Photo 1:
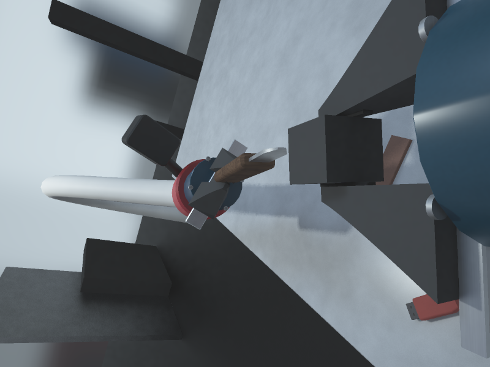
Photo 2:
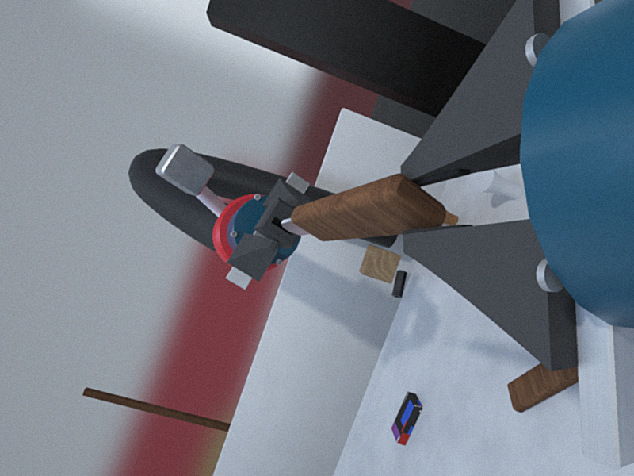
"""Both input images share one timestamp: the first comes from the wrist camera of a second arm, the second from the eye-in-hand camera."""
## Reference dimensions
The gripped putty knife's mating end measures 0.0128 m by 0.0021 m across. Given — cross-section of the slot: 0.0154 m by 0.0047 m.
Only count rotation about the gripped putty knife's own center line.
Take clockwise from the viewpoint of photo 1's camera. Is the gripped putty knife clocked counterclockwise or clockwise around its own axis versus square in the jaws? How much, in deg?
31° counterclockwise
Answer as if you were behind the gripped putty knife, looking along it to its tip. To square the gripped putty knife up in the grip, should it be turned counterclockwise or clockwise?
Counterclockwise
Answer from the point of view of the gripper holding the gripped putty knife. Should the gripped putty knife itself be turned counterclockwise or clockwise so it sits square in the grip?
Counterclockwise
